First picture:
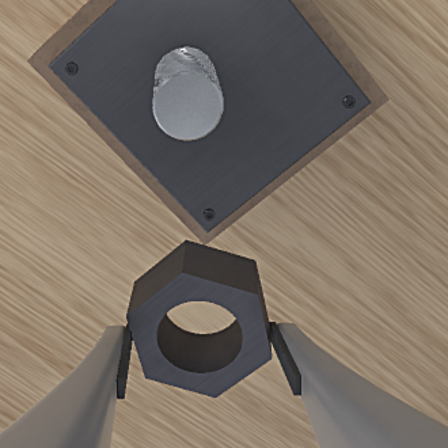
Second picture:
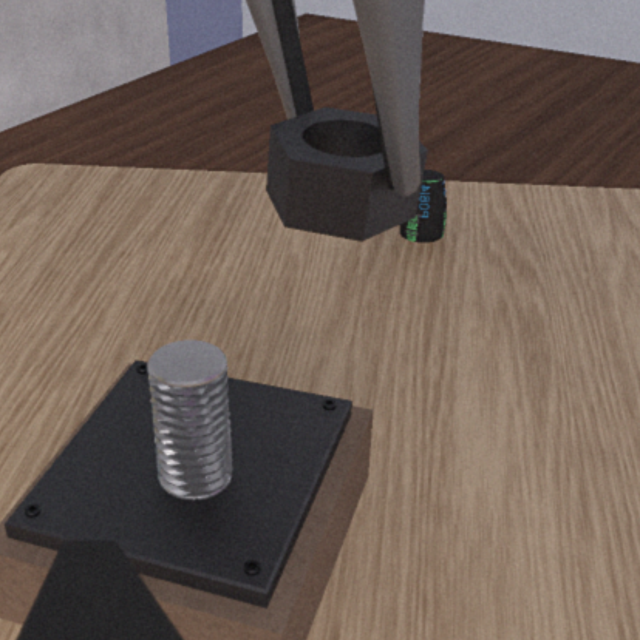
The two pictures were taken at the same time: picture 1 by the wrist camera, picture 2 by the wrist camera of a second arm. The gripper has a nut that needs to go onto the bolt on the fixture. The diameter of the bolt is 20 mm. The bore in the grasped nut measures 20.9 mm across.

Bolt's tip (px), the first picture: (188, 107)
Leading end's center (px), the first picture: (202, 300)
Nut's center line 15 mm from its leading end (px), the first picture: (199, 333)
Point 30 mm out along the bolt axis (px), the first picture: (190, 139)
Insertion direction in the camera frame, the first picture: [-0.01, -0.39, 0.92]
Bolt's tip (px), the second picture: (187, 360)
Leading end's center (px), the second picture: (338, 204)
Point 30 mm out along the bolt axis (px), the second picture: (179, 248)
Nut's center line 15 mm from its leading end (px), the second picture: (346, 145)
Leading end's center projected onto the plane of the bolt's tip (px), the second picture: (334, 305)
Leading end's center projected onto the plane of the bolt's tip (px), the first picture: (198, 253)
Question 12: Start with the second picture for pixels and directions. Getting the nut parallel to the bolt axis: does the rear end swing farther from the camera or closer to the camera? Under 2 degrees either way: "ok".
Farther
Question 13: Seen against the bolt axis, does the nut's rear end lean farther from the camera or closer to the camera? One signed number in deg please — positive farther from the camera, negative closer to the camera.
-3
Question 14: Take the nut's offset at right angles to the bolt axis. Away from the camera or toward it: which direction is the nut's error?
Away from the camera.
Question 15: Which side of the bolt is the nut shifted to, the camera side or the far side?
The far side, 25 mm.
